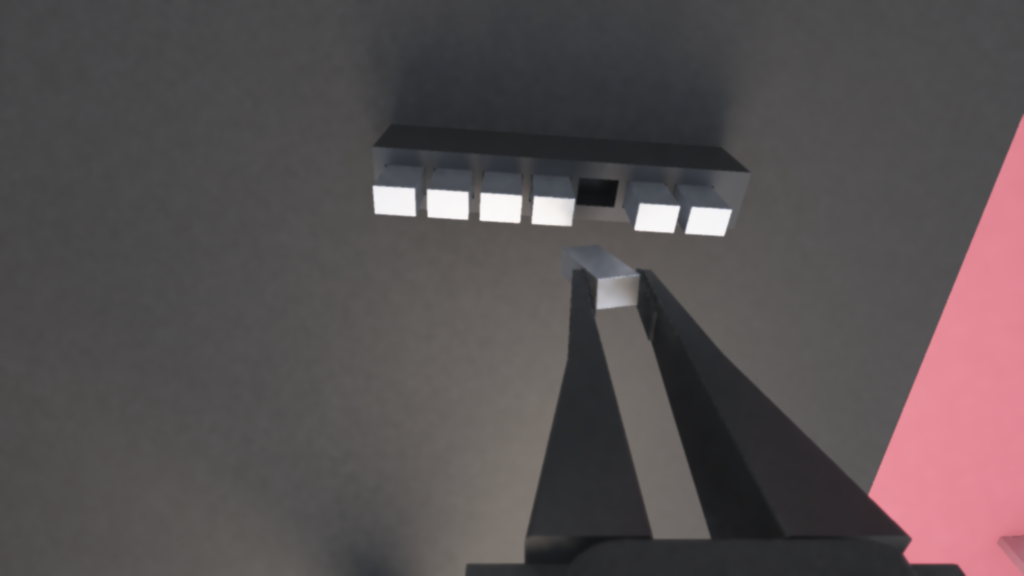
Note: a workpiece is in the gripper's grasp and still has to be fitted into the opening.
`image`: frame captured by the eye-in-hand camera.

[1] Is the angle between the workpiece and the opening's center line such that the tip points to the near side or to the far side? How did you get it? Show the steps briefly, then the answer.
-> Tip at (579, 259)
30 mm back along its center line: (605, 281)
If it were straight, that would be at (586, 293)
The difference has a component of 5.6 px to the near side
At about 2.06 px/mm, that's 5.6 / 2.06 = 2.7 mm
Its back end leans asin(2.7 / 30) = 5° that way, so its tip points to the far side
Answer: Far side

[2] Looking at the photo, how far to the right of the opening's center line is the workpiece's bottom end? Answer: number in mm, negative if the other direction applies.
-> -16.2

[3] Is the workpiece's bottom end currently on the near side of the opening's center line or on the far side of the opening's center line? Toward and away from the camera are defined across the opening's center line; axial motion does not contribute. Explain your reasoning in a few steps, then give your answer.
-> Tip at (579, 259), opening at (597, 192)
Gap along the axis ≈ 22.1 mm
Pushed straight in, it lands at (574, 238)
Its miss has a component of 37.1 px to the far side
Scale that way ≈ 1.87 px/mm
Offset = 37.1 / 1.87 = 19.8 mm
Answer: Far side

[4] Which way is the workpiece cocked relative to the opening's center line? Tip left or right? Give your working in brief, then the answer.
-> Tip at (579, 259)
30 mm back along its center line: (605, 281)
If it were straight, that would be at (586, 293)
The difference has a component of 21.1 px right
At about 2.46 px/mm, that's 21.1 / 2.46 = 8.6 mm
Its back end leans asin(8.6 / 30) = 17° that way, so its tip points left
Answer: Left
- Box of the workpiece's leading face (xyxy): [561, 244, 597, 273]
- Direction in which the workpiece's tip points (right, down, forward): [-0.24, -0.34, 0.91]
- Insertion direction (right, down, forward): [0.00, -0.52, 0.86]
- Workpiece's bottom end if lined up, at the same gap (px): (603, 211)
